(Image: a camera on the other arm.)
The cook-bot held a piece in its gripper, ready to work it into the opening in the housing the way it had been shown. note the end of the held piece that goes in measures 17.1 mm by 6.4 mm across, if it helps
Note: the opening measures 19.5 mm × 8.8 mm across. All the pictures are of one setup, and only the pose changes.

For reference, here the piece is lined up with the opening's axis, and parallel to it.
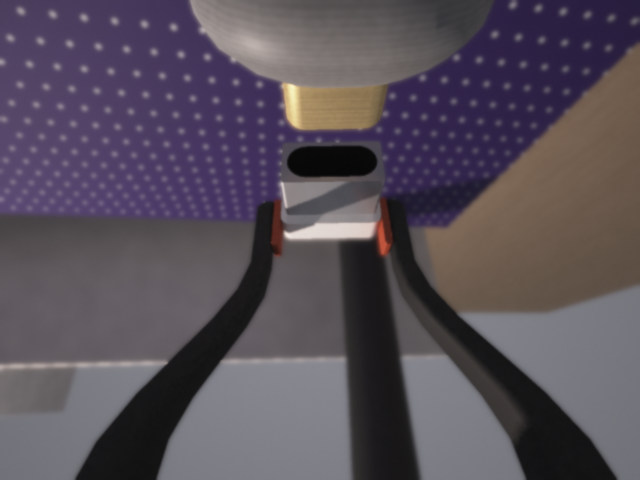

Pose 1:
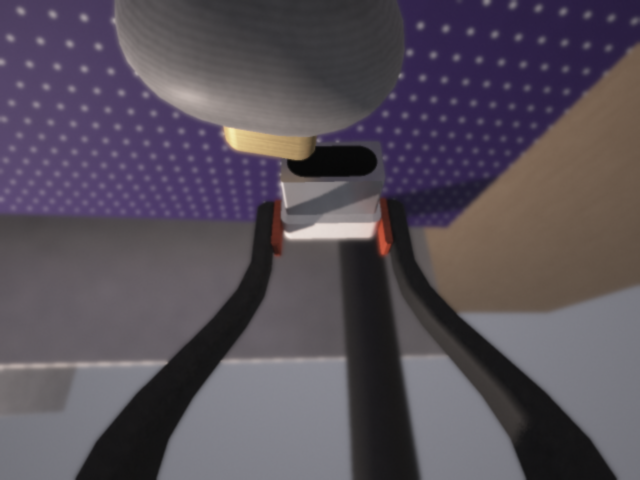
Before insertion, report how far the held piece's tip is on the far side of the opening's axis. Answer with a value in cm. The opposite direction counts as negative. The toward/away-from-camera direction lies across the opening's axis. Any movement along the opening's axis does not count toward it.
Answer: -0.09
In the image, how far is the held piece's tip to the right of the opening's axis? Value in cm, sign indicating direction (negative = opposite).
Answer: -1.21
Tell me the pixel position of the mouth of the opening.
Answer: (331, 160)

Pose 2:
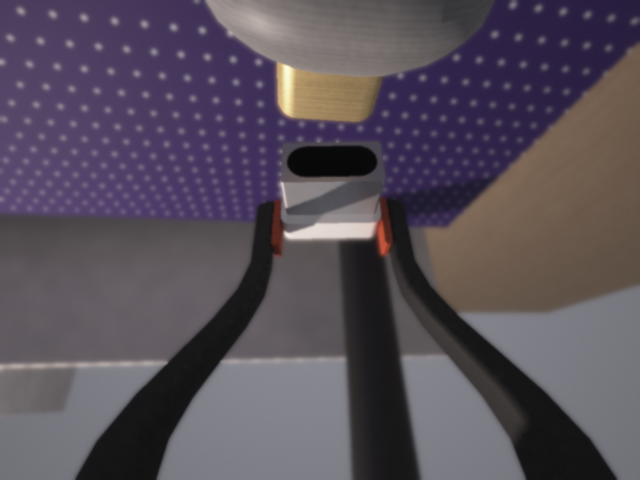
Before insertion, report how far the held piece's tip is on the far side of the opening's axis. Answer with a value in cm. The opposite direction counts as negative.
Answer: 0.12
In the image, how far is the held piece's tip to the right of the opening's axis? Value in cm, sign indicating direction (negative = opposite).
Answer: -0.16
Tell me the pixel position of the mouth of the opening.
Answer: (331, 160)

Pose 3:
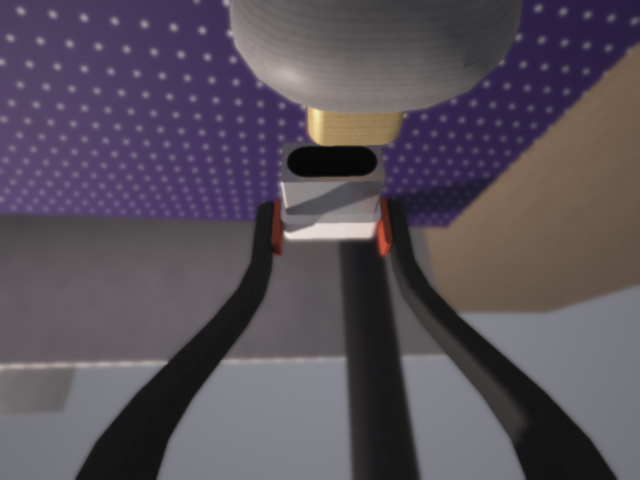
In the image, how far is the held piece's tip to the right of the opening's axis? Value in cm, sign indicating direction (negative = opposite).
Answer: 0.38
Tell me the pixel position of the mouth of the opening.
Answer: (331, 160)

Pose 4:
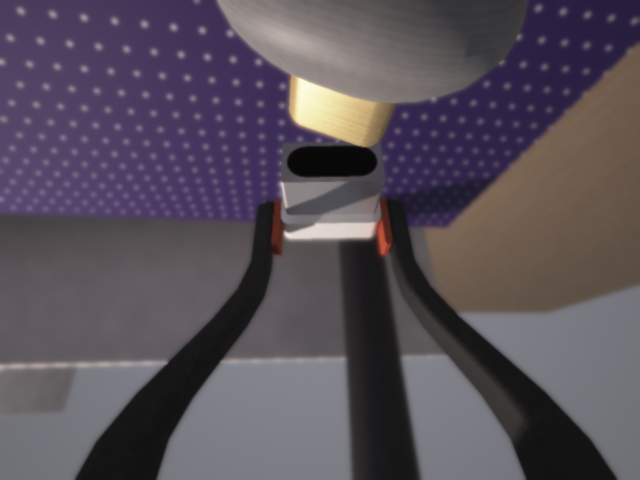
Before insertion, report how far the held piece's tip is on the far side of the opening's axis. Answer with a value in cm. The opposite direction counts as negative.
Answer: -0.24
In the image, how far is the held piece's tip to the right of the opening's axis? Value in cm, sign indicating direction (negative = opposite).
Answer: 0.03
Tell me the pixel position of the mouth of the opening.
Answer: (331, 160)

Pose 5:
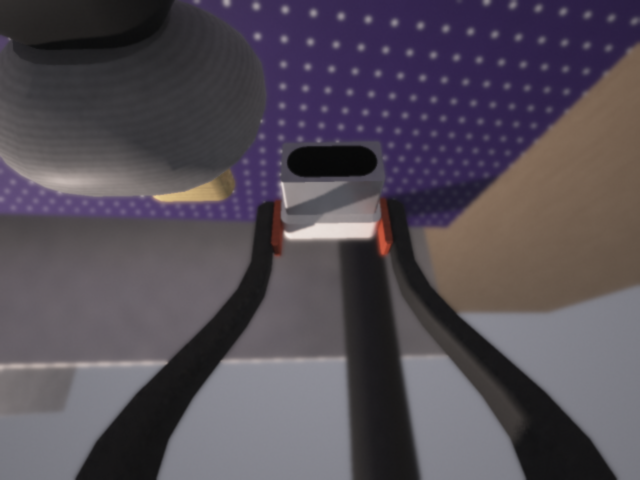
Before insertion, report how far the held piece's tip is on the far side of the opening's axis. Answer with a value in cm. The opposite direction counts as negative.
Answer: -0.01
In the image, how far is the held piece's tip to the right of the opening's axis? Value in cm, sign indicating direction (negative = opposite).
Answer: -2.91
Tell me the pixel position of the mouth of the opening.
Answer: (331, 160)

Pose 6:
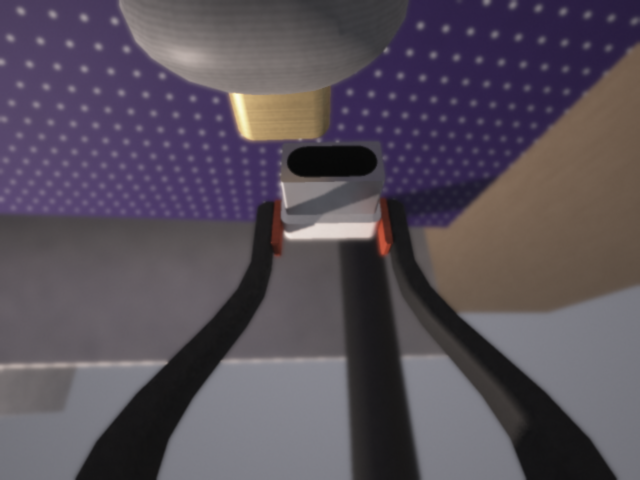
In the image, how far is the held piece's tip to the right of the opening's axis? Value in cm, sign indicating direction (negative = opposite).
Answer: -0.92
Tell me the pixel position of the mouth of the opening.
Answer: (331, 160)
